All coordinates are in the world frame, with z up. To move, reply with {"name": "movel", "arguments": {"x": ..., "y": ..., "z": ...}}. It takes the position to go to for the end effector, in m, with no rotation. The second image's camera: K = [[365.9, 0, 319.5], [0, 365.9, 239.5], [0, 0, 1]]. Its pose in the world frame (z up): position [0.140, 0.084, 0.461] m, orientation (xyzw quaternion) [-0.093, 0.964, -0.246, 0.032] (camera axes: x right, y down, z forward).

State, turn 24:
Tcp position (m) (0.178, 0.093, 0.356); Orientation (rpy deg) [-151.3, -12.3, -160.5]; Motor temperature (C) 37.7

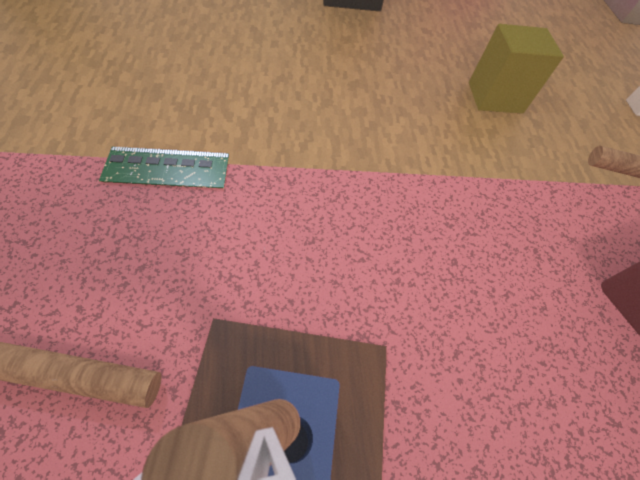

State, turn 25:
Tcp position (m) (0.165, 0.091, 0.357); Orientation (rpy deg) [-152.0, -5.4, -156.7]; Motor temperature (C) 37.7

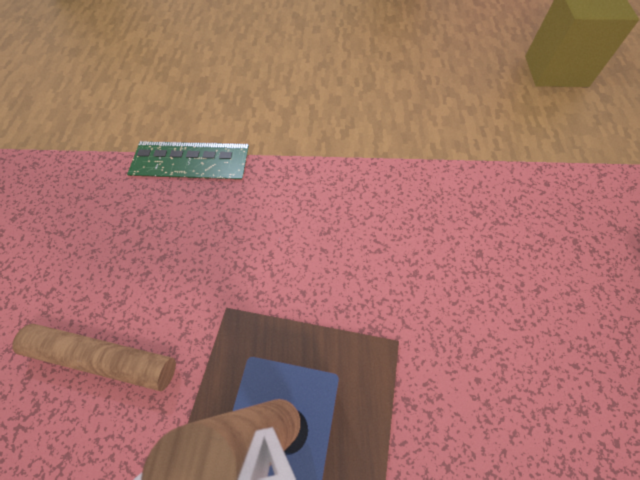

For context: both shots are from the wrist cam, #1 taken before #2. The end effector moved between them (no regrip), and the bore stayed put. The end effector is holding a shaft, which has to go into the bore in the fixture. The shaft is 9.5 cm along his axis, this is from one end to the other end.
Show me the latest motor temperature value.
37.7 C

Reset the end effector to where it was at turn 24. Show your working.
Now at (0.165, 0.091, 0.357)
Move by (0.013, 0.002, -0.001)
x: 0.165 + 0.013 = 0.178
y: 0.091 + 0.002 = 0.093
z: 0.357 - 0.001 = 0.356
Answer: {"name": "movel", "arguments": {"x": 0.178, "y": 0.093, "z": 0.356}}

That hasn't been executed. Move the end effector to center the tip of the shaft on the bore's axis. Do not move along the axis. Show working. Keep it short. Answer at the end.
Now at (0.165, 0.091, 0.357)
Move by (-0.003, 0.002, 0.000)
x: 0.165 - 0.003 = 0.162
y: 0.091 + 0.002 = 0.093
z: 0.357 + 0.000 = 0.357
Answer: {"name": "movel", "arguments": {"x": 0.162, "y": 0.093, "z": 0.357}}
